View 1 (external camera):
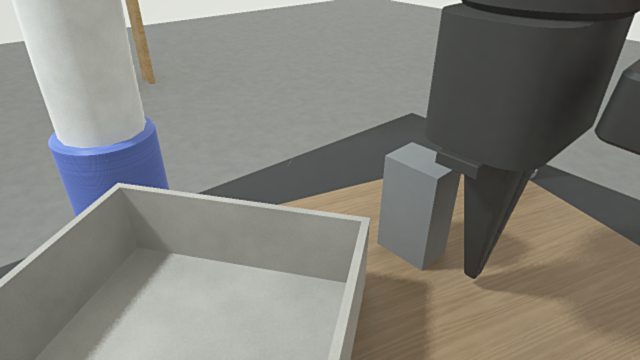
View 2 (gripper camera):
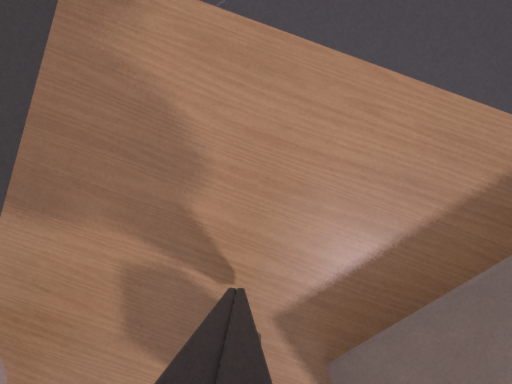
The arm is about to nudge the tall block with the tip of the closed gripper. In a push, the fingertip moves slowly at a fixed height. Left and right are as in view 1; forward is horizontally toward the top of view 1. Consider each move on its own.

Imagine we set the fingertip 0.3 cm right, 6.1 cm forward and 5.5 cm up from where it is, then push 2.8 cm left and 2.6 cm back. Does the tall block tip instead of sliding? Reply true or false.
true

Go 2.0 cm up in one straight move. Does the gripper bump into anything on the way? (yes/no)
no
